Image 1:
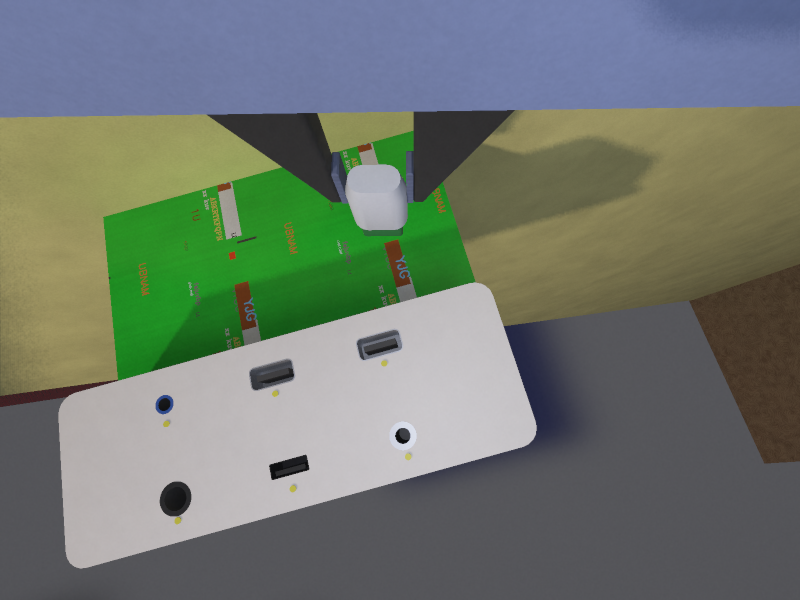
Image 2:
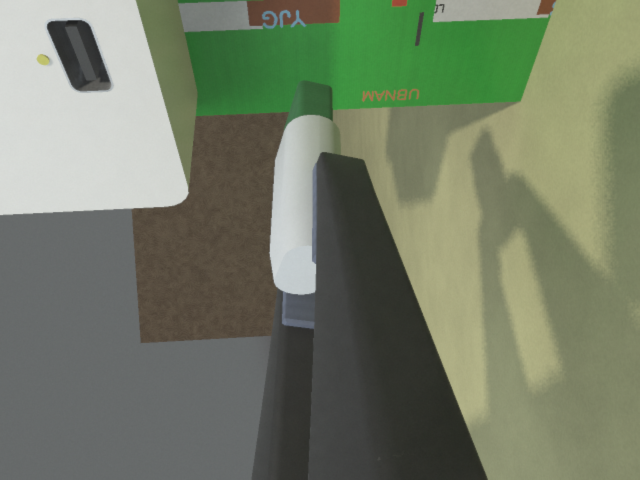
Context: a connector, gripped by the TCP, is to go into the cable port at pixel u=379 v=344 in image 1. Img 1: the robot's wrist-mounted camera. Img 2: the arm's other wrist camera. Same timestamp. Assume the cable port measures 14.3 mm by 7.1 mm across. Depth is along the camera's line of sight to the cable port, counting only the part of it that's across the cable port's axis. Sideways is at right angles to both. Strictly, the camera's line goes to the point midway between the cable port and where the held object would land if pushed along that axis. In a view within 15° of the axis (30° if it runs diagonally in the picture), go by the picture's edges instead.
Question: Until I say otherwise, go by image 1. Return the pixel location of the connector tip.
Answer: (383, 227)

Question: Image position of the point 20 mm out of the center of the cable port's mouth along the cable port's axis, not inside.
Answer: (371, 334)

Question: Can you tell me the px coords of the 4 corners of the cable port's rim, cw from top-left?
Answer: (356, 340), (397, 328), (403, 349), (361, 361)

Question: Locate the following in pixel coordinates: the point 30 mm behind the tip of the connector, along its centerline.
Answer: (375, 188)

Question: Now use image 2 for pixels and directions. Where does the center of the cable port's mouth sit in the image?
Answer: (80, 57)

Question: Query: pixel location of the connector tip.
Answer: (307, 109)

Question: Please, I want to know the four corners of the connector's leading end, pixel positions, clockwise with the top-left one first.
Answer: (299, 78), (333, 85), (314, 138), (282, 131)

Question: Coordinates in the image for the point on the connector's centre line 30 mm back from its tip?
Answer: (305, 240)

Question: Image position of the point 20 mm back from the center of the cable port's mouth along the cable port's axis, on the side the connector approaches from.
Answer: (56, 138)

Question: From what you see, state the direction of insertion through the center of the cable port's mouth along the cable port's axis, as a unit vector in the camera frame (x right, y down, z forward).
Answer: [-0.06, -0.81, 0.59]

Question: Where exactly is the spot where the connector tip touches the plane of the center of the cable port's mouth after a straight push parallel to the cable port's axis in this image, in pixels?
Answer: (306, 100)

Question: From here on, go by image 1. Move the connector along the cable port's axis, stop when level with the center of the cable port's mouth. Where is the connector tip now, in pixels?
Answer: (384, 230)

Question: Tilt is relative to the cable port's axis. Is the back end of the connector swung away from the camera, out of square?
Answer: No

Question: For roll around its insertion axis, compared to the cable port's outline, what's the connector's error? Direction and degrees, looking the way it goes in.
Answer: Clockwise 16°

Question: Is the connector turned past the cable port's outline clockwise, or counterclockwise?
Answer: clockwise

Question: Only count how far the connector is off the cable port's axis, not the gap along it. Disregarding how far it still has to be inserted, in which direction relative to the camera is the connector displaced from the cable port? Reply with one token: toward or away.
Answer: away

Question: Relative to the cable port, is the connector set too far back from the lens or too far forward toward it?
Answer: Too far back from the lens, 37.1 mm.
